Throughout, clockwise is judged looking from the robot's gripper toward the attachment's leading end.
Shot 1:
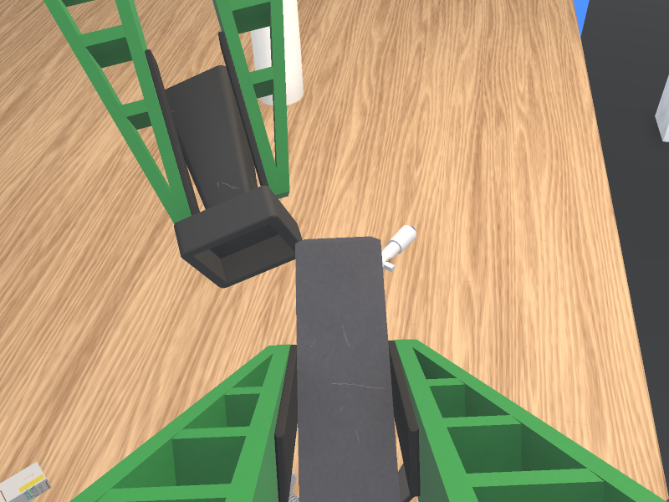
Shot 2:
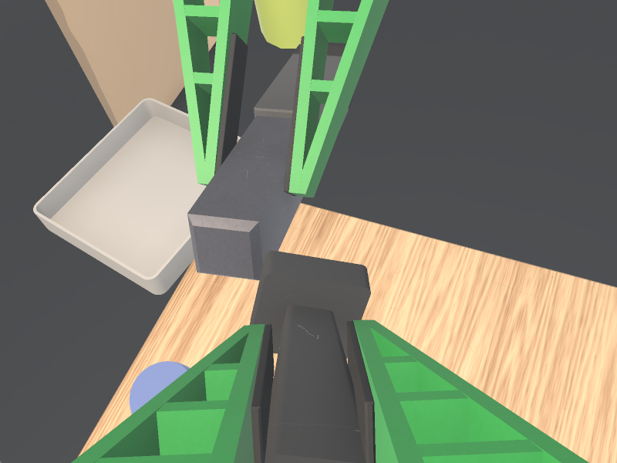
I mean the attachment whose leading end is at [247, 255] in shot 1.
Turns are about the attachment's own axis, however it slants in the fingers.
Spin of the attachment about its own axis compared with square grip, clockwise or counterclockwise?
Clockwise
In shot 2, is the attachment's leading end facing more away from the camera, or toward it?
Away
